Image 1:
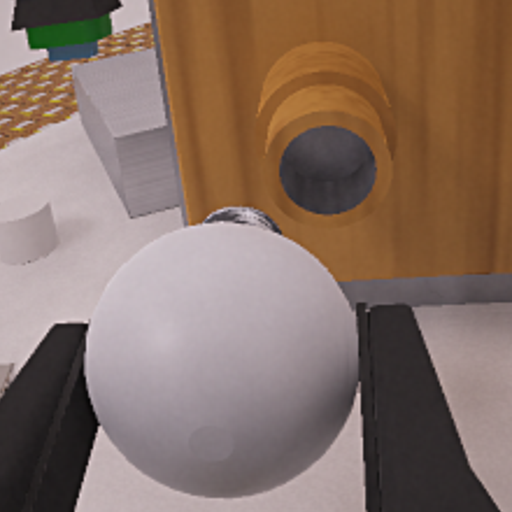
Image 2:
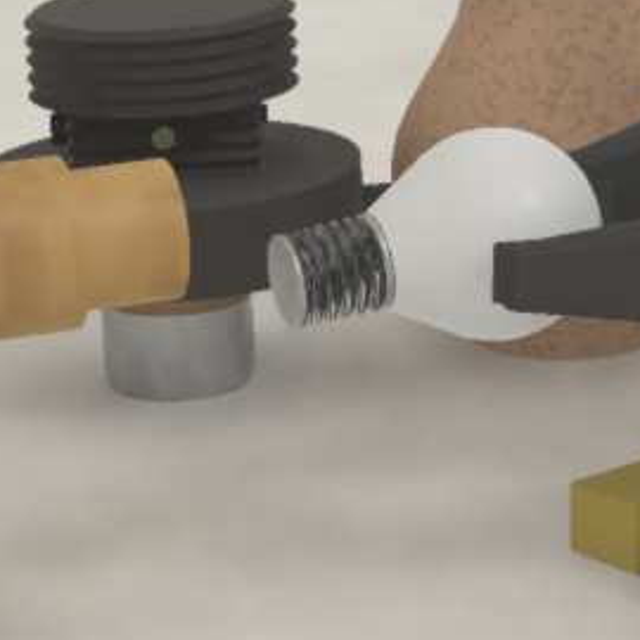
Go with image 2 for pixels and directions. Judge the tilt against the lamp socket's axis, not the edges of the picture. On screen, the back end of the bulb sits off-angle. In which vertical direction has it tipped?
Up
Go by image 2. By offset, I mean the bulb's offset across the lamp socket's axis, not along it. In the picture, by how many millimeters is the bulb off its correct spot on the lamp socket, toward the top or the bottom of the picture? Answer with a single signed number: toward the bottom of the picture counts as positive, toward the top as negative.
+8.3 mm
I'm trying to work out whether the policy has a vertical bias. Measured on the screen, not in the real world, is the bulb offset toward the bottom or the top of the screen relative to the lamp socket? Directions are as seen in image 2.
Bottom
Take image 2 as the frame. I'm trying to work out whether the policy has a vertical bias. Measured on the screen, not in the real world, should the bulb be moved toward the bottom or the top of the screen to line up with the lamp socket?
Top
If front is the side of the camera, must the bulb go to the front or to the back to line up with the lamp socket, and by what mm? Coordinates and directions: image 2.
To the back, 9.7 mm.
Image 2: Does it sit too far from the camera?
No.
